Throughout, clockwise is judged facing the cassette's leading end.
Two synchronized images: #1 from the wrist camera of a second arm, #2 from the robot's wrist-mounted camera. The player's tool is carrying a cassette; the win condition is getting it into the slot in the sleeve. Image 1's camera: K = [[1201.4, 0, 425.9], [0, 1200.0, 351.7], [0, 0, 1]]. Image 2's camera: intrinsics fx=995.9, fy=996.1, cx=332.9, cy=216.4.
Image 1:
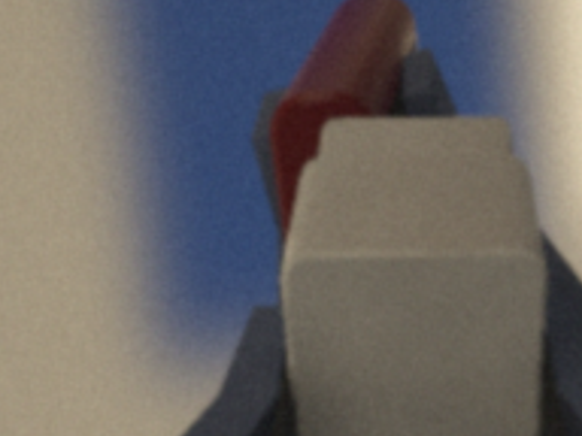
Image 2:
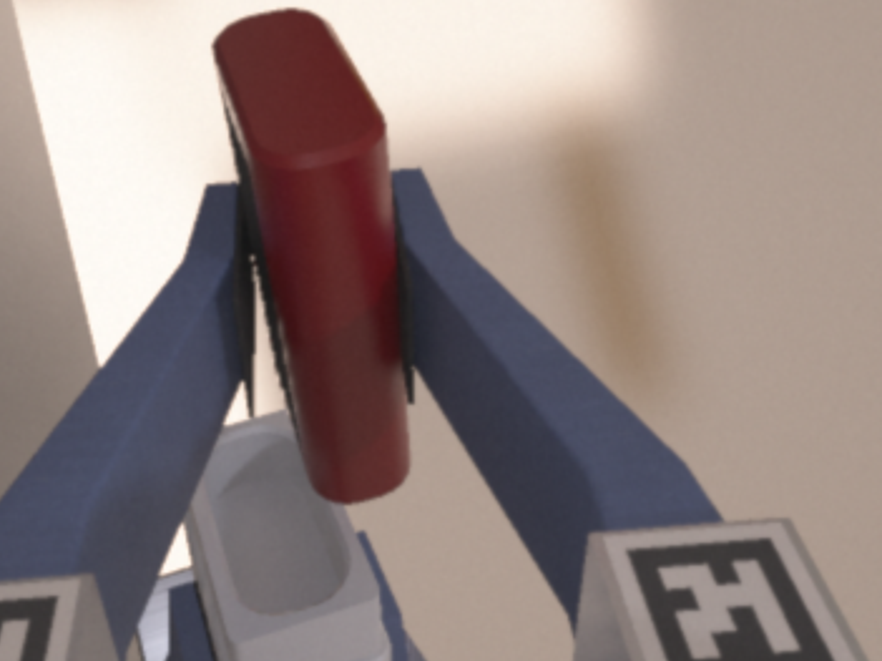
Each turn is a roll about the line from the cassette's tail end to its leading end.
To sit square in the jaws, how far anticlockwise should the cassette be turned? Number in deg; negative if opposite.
12
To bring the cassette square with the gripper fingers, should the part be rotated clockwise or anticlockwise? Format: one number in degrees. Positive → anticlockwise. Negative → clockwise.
12
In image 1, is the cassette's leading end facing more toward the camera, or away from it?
toward
